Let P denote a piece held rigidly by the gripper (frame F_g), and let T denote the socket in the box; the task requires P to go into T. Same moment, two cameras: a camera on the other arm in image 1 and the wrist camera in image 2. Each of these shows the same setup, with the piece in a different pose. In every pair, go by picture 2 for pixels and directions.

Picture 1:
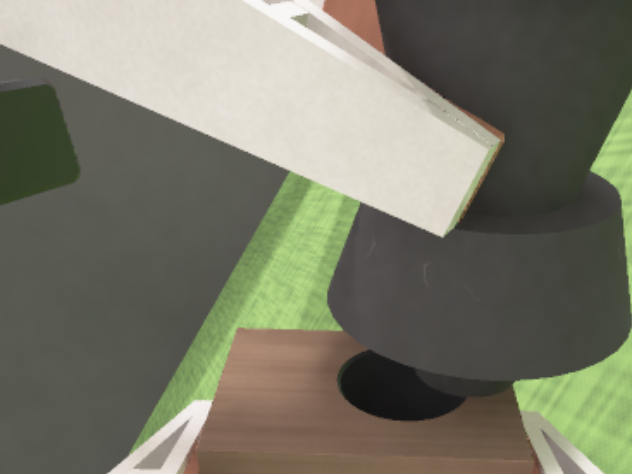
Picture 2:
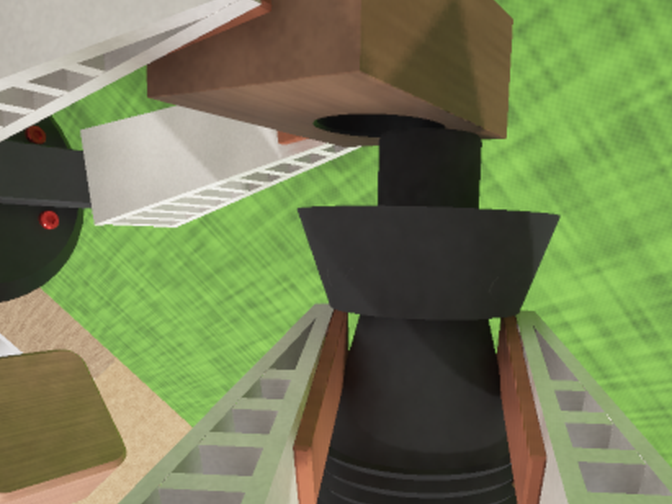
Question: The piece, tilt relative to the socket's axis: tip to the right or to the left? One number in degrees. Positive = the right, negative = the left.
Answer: 0
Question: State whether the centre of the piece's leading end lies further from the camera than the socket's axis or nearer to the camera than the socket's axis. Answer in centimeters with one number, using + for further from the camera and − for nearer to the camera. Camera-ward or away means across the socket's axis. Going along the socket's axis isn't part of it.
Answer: +0.72
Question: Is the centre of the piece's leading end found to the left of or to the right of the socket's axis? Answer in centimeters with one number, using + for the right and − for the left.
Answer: +0.87
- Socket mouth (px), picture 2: (379, 126)

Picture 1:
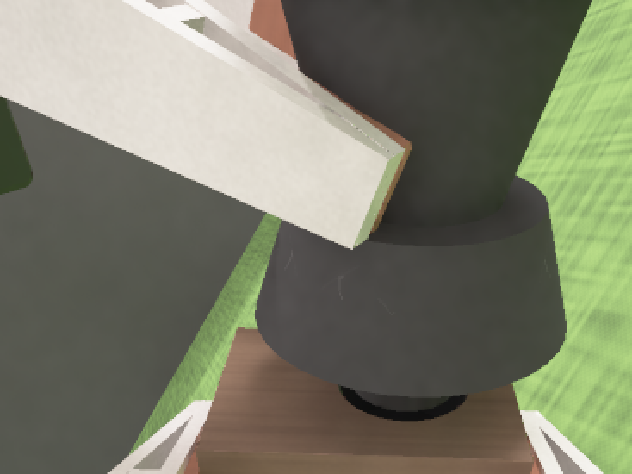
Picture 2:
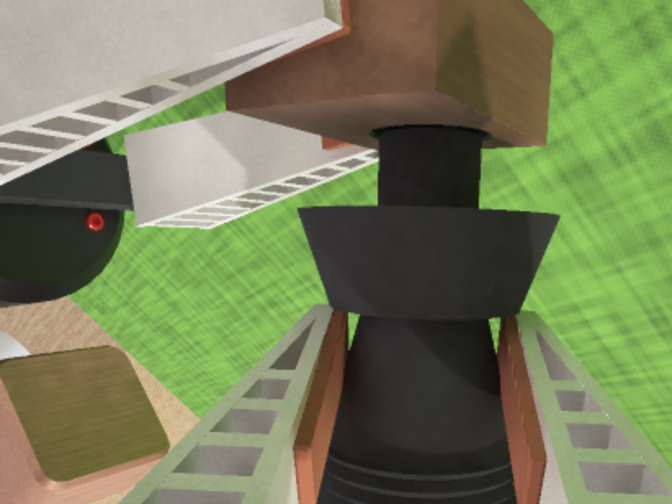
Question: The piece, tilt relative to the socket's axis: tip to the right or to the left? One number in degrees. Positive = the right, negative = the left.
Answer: 0
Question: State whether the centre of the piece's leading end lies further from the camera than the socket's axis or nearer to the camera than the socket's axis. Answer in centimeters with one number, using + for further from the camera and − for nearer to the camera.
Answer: 0.00
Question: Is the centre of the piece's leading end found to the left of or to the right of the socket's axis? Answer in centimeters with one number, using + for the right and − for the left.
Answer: 0.00
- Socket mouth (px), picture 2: (430, 135)

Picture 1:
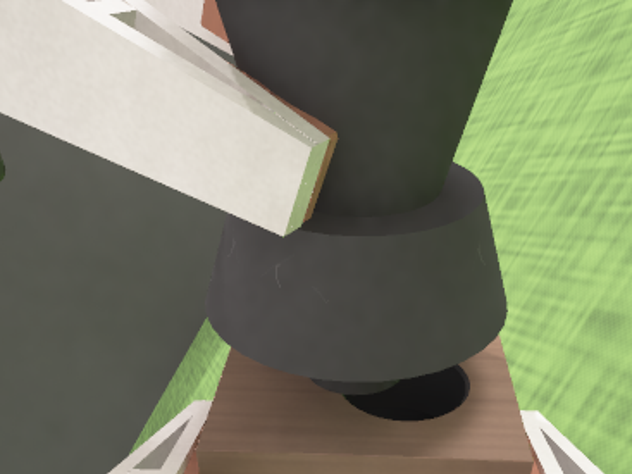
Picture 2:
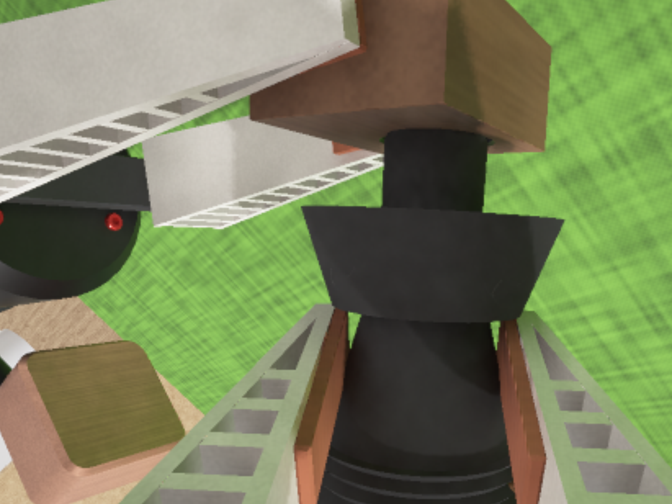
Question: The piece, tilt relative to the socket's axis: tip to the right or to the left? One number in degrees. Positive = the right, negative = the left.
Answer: +1
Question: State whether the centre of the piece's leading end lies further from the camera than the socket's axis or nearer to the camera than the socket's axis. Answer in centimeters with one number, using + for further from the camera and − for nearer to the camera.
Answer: -0.90
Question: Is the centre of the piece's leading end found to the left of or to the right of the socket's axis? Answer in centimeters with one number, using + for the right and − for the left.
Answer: -0.01
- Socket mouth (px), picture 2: (436, 142)

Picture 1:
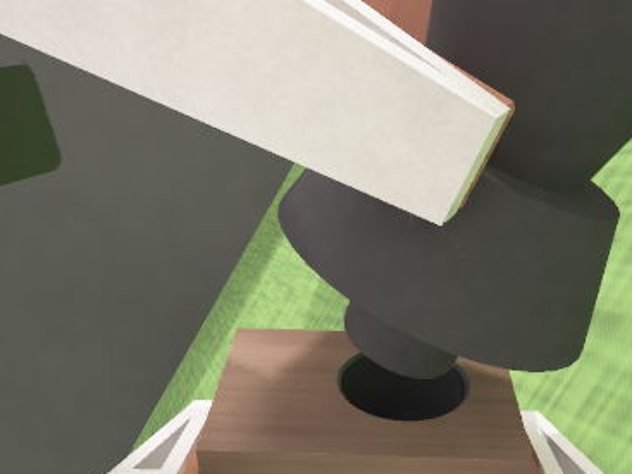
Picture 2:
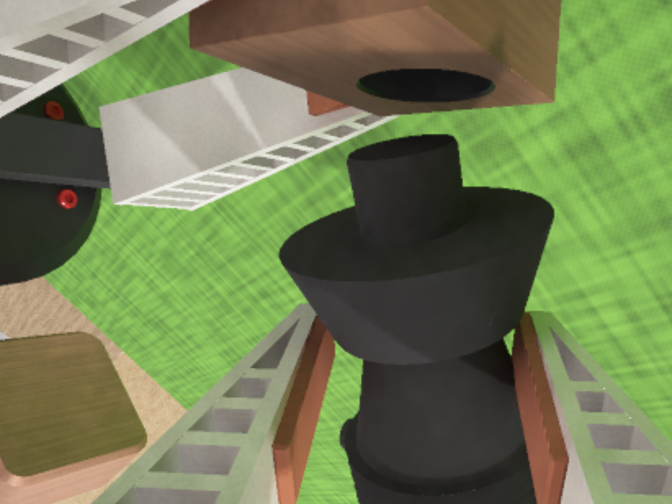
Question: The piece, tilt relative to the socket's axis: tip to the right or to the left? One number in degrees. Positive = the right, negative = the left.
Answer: -11
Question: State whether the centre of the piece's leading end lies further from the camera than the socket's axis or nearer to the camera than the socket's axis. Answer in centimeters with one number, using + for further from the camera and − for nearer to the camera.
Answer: +0.01
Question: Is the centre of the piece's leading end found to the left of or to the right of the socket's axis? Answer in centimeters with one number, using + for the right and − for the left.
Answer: -0.35
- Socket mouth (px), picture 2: (425, 87)

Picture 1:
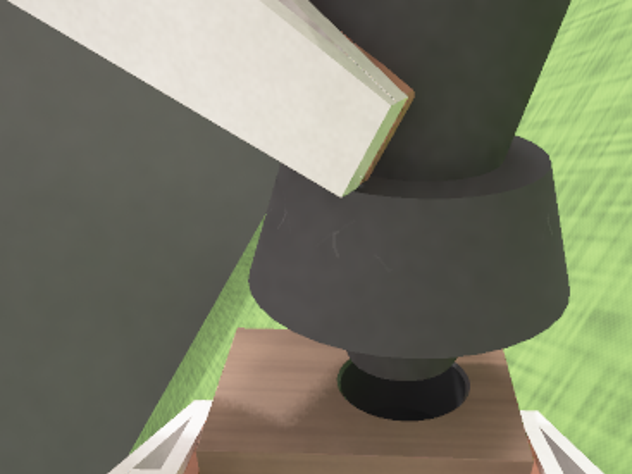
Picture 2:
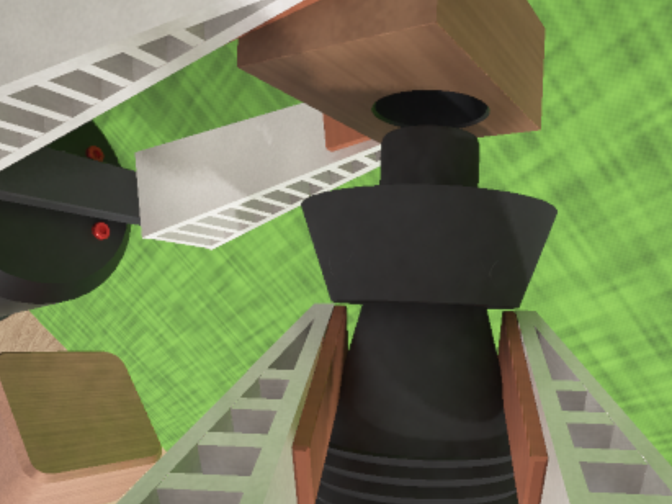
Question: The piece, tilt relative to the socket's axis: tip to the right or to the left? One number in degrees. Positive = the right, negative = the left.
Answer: 0
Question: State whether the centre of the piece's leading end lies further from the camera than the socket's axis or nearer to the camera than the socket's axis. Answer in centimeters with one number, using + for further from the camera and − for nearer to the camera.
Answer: -0.08
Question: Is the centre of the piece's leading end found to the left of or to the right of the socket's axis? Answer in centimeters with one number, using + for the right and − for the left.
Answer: +0.02
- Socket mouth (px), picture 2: (430, 112)

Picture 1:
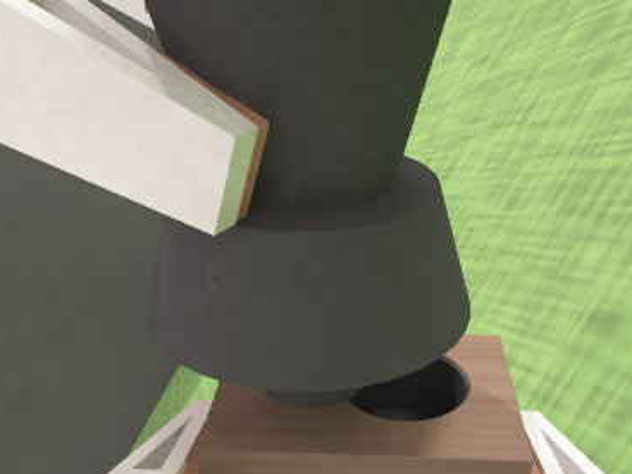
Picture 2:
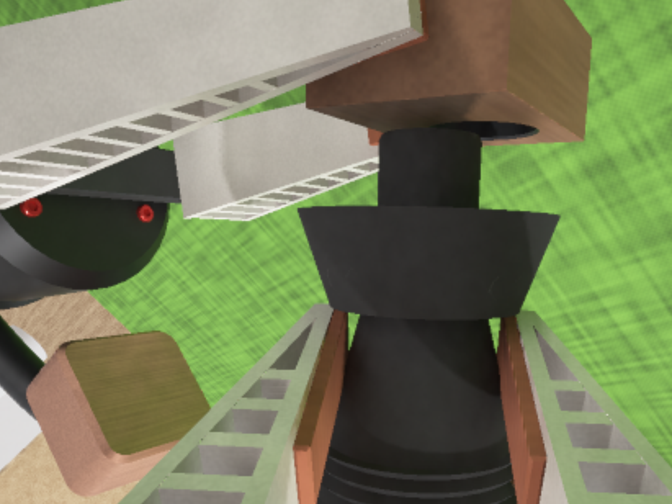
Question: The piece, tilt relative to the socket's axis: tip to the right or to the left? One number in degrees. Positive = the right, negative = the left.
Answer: 0
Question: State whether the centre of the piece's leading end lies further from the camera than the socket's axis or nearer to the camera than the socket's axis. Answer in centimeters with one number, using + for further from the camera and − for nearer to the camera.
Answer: -1.19
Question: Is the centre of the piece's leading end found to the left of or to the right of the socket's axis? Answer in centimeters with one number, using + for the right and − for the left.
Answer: -0.93
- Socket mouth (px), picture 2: (481, 131)
